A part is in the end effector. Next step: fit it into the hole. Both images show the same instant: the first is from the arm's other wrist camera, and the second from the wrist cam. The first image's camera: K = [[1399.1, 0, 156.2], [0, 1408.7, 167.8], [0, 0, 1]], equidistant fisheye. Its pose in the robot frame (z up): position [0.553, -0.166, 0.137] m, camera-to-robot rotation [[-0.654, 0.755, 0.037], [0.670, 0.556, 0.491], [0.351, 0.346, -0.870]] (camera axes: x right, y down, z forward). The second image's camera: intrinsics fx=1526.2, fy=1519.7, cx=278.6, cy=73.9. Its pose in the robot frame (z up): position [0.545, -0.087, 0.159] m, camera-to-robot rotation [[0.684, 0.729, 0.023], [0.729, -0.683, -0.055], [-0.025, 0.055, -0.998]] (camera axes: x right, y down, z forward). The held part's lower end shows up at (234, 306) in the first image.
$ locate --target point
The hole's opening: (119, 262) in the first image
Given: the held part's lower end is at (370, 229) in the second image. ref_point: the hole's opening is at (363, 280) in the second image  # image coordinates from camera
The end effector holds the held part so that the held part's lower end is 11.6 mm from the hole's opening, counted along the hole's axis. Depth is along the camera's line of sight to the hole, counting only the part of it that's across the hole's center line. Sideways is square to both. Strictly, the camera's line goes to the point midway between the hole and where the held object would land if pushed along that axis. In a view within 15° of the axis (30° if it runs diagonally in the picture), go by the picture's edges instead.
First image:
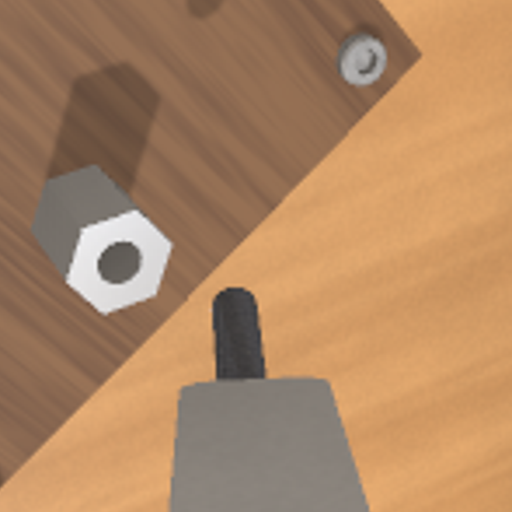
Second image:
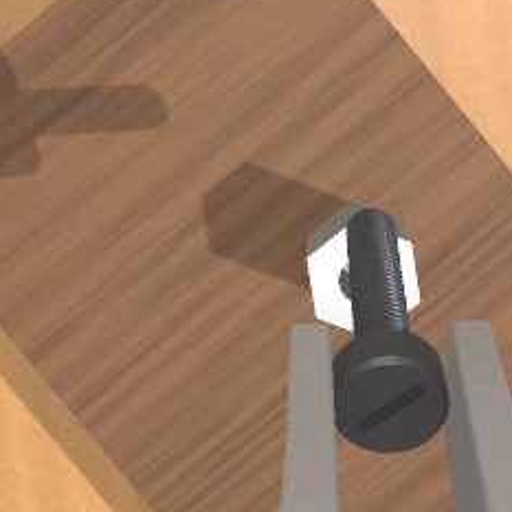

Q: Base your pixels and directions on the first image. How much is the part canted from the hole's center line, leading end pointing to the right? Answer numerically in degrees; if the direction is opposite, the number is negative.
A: 18
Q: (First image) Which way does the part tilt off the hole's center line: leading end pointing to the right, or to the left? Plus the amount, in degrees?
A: 18° right
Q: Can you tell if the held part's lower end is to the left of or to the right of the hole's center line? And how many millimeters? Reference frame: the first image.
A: 5 mm right
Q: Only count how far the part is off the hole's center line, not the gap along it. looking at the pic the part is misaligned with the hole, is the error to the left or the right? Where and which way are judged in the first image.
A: to the right
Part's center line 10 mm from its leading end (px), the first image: (240, 368)
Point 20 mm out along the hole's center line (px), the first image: (203, 366)
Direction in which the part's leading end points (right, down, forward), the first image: [0.00, -0.40, 0.91]
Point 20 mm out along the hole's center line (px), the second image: (372, 332)
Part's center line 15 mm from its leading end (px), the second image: (382, 337)
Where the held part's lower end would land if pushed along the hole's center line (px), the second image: (365, 207)
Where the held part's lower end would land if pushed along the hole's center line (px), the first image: (184, 251)
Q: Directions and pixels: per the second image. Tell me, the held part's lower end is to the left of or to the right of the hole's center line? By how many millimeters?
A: 0 mm
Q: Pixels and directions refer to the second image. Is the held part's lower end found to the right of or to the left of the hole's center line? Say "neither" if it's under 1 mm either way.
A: neither
